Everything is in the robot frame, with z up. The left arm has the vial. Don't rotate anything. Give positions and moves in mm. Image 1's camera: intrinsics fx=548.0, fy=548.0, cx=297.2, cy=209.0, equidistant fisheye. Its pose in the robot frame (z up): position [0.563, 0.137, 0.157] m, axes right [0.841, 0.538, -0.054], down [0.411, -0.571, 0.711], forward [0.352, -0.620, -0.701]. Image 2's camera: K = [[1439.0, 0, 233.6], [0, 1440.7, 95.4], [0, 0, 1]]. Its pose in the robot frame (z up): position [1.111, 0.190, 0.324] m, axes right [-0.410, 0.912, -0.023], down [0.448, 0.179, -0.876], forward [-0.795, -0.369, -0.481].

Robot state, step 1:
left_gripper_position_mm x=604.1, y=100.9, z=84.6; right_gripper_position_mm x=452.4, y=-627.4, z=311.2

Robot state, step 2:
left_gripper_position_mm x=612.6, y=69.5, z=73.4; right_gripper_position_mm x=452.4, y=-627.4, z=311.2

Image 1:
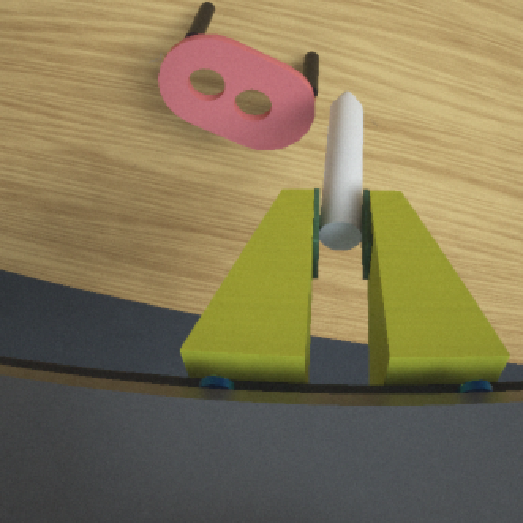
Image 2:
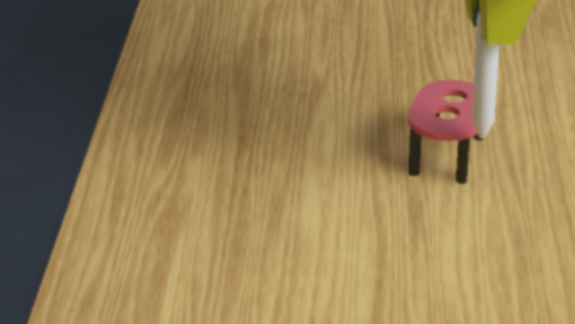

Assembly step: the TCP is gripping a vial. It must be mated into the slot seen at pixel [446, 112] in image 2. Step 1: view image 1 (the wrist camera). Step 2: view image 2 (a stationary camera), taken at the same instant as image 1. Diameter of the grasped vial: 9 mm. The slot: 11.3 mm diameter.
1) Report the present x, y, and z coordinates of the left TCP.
x=612.6, y=69.5, z=73.4
